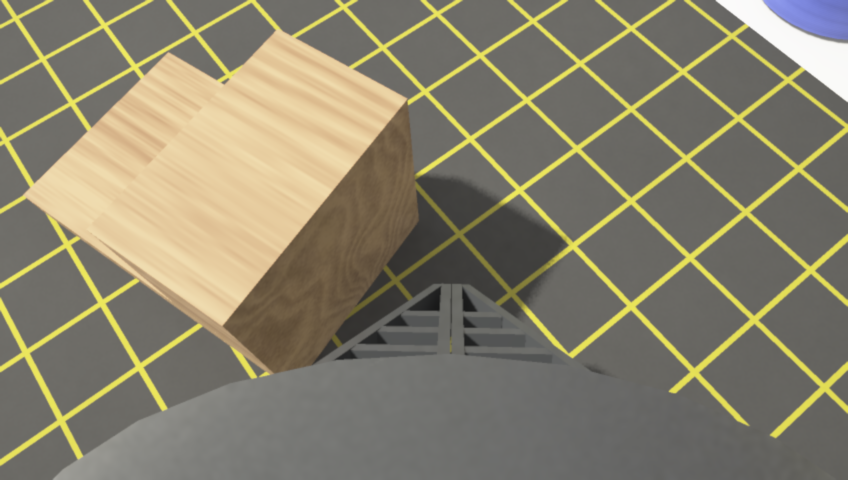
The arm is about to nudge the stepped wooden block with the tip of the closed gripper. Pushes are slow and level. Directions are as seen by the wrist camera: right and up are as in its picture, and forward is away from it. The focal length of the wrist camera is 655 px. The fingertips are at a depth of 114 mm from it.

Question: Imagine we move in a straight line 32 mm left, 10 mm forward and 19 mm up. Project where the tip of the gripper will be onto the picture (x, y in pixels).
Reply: (280, 207)

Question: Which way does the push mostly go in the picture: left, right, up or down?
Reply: left

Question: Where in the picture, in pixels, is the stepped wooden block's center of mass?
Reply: (251, 209)

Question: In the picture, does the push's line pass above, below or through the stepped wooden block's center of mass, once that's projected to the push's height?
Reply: Through it

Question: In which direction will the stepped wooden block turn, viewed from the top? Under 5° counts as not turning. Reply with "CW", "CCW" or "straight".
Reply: straight

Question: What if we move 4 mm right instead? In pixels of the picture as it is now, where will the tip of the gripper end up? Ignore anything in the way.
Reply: (471, 312)

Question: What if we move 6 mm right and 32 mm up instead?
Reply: (483, 130)
